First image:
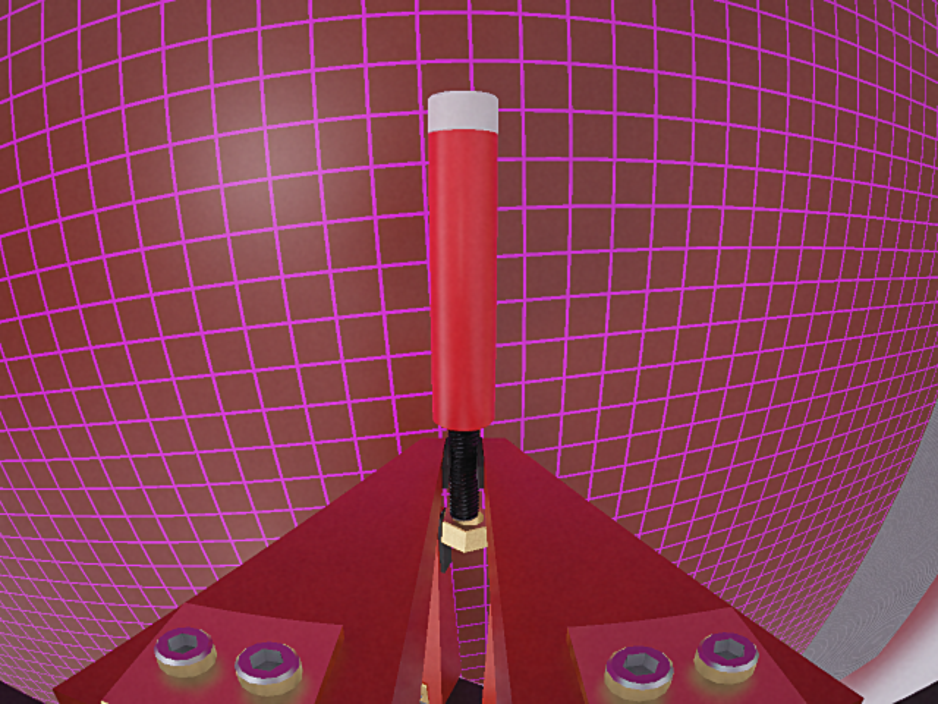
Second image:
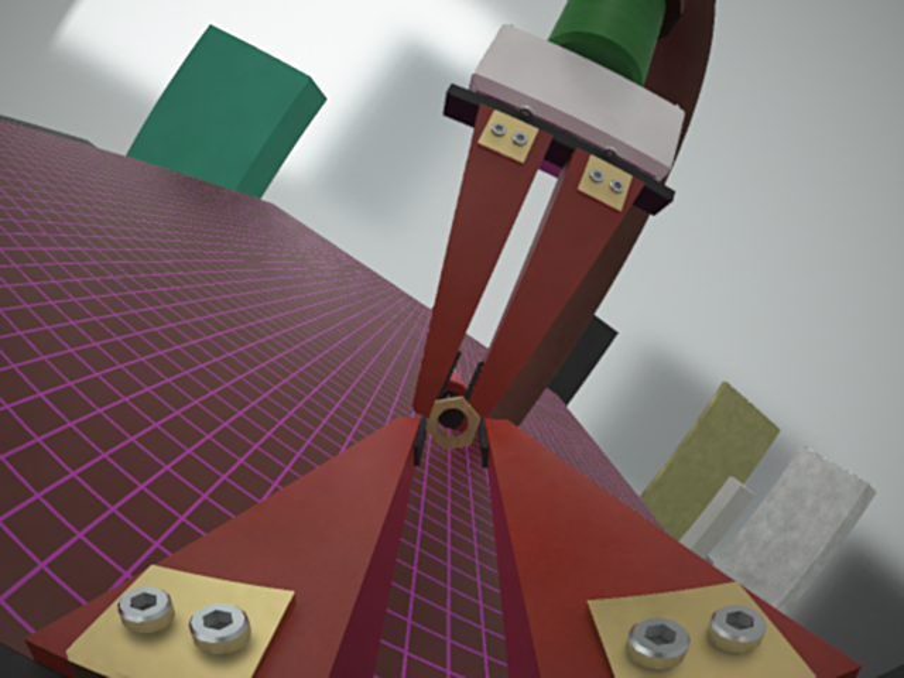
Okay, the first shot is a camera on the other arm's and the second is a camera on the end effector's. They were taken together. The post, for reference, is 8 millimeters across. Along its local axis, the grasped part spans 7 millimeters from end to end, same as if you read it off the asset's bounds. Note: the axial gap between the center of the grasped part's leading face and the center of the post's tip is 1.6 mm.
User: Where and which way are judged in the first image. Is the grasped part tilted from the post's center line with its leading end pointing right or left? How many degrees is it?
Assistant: 4 degrees right
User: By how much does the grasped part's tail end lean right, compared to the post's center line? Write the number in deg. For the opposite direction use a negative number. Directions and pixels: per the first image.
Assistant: -4
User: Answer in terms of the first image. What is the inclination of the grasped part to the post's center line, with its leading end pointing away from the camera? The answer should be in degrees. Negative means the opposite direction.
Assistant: 2
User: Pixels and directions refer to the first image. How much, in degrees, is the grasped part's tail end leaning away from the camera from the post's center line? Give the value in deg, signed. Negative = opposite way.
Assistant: -2
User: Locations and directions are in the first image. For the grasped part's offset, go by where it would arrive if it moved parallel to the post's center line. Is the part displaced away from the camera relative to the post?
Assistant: Yes
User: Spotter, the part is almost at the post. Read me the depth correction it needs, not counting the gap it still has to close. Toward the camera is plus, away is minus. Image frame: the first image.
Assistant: +1 mm
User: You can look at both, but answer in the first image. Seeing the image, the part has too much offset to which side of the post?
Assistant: The right
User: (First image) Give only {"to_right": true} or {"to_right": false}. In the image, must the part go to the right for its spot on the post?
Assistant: {"to_right": false}
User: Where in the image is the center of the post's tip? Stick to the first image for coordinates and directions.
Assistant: (464, 513)
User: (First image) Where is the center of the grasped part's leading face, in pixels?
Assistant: (468, 516)
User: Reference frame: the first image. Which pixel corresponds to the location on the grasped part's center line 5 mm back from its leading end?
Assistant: (466, 531)
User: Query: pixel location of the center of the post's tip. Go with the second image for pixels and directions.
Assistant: (451, 415)
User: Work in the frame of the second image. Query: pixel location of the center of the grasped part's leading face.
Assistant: (453, 421)
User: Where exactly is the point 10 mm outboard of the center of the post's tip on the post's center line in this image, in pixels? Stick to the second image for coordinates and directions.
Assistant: (452, 421)
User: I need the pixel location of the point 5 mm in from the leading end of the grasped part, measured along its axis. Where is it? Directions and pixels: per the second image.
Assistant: (452, 423)
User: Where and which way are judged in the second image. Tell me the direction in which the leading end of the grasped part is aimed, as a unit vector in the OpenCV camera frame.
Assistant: [0.01, 0.05, 1.00]
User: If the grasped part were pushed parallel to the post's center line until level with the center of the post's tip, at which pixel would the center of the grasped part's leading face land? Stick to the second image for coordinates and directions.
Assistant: (452, 420)
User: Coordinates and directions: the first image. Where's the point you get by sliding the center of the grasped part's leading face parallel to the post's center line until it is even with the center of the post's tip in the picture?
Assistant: (468, 511)
